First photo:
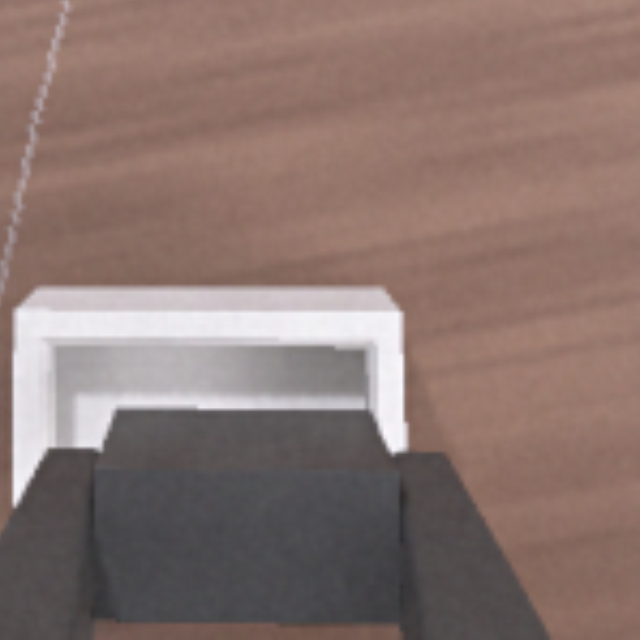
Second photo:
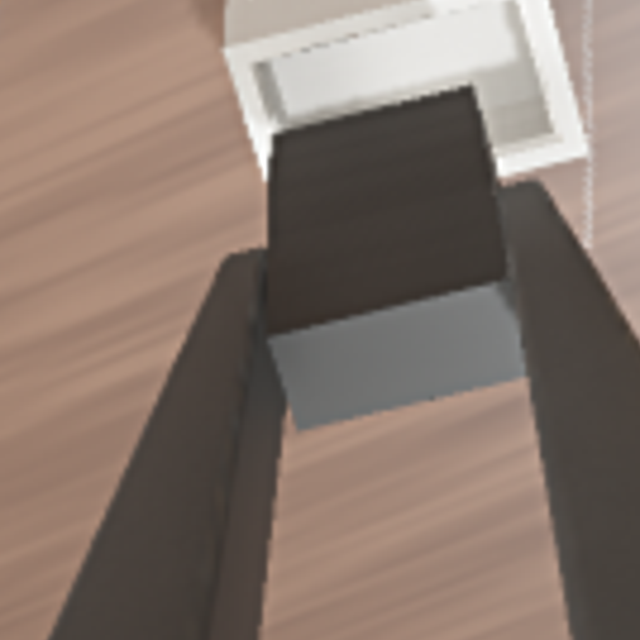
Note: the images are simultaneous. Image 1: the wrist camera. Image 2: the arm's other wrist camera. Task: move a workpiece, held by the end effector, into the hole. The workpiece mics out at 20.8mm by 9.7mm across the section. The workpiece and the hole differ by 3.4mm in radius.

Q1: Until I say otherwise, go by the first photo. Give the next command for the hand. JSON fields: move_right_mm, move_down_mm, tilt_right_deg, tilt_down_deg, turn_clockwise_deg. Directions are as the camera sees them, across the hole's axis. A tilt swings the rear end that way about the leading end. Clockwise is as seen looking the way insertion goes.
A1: {"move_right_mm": -3.0, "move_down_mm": -0.5, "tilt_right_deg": 0, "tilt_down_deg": 0, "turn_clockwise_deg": 0}
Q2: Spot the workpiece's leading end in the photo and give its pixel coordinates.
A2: (243, 471)
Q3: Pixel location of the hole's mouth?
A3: (208, 448)
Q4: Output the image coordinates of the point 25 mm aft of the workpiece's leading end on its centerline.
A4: (246, 537)
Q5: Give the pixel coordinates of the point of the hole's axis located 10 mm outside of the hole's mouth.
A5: (206, 470)
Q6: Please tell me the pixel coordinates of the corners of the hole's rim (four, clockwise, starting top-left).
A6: (47, 345), (368, 347), (373, 554), (46, 550)
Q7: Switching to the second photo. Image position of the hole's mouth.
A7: (407, 102)
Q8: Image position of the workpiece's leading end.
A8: (383, 149)
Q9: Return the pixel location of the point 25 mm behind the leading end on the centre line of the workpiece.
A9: (400, 332)
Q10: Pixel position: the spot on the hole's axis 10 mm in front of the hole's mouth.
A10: (415, 161)
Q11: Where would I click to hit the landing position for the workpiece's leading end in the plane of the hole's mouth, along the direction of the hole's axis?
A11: (378, 104)
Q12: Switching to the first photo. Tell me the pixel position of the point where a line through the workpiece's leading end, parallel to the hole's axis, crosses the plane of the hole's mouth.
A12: (243, 455)
